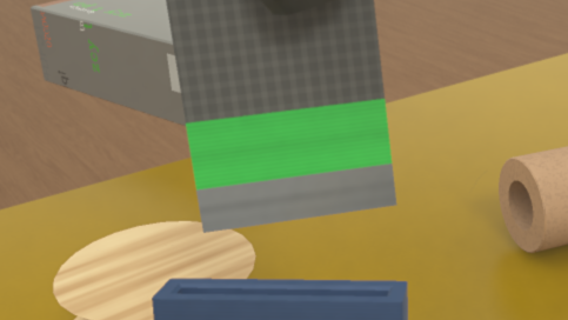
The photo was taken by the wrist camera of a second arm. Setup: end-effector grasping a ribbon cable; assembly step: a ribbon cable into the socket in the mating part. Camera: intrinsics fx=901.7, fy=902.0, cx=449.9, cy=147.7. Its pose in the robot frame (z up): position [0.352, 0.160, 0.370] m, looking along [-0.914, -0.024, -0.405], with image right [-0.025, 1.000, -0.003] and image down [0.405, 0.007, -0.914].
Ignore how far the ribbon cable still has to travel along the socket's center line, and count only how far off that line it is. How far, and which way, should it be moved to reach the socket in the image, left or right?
2.0 mm left

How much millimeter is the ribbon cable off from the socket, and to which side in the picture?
2.0 mm to the right

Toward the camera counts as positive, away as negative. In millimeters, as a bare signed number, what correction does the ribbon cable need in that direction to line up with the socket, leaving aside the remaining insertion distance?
5.2

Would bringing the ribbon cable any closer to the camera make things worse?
No

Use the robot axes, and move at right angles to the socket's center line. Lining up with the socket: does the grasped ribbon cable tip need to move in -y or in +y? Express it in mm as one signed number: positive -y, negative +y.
0.9

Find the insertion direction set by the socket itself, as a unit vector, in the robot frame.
[0.19, 0.01, -0.98]

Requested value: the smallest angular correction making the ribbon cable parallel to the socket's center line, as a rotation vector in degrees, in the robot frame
[-5, 0, -1]

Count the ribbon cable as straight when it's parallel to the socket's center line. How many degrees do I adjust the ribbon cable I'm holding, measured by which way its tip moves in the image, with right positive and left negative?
-5°

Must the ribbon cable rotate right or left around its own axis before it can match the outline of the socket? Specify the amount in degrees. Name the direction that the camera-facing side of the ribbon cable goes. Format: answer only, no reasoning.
left, 14°

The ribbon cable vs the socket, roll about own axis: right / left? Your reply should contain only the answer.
right

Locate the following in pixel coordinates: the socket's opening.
[282, 289]

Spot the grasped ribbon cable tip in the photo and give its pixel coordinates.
[301, 217]

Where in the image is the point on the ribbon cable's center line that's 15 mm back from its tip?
[279, 54]

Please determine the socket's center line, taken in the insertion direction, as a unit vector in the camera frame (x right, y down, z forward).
[0.01, 0.97, 0.23]

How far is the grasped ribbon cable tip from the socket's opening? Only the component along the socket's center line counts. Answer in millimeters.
4.8 mm

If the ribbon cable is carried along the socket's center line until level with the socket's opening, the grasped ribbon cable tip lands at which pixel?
[303, 267]

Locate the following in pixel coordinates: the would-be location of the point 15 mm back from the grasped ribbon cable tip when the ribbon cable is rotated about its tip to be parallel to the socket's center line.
[294, 53]

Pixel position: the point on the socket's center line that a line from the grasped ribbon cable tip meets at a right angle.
[279, 236]
